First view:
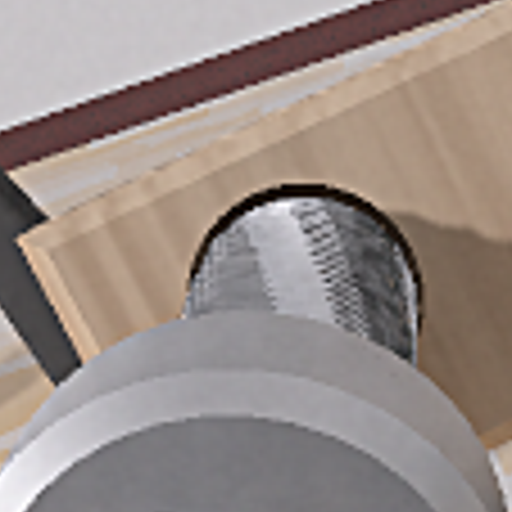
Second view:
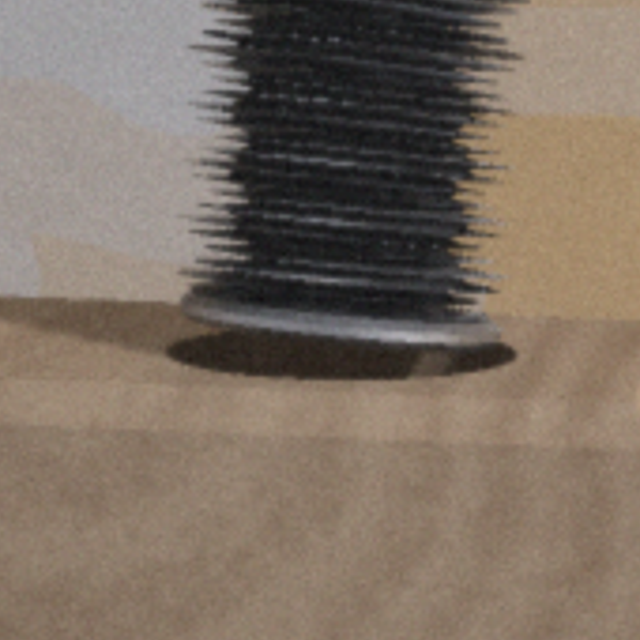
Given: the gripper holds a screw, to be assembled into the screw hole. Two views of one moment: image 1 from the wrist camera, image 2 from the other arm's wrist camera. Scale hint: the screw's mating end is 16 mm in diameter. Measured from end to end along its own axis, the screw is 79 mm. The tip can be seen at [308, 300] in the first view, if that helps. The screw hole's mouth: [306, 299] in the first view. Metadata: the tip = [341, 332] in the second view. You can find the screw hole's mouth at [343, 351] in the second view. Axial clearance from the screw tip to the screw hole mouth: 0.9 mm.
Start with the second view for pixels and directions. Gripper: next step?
Tilt the screw's rear end 4.9° left and 3.8° to the near side, pivoting on its tip. Then slide it straight in.
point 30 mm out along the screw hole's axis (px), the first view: [300, 344]
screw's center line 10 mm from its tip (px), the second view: [353, 117]
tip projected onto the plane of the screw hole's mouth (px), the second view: [341, 350]
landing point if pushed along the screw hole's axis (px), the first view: [308, 299]

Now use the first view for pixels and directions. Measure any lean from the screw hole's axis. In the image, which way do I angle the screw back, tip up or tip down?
Tip down

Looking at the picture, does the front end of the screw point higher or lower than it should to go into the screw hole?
higher
